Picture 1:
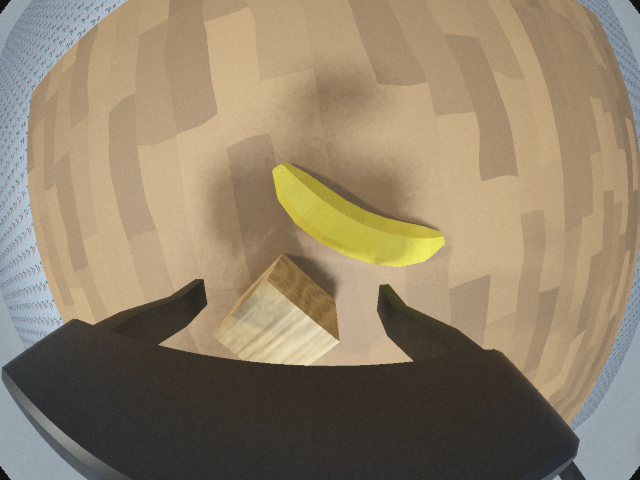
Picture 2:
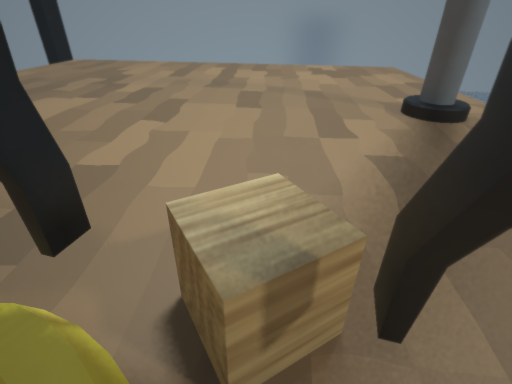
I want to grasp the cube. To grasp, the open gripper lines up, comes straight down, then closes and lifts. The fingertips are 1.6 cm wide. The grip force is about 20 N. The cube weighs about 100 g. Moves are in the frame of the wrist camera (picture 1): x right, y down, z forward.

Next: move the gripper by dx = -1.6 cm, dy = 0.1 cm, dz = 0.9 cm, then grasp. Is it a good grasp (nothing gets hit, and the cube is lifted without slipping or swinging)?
No
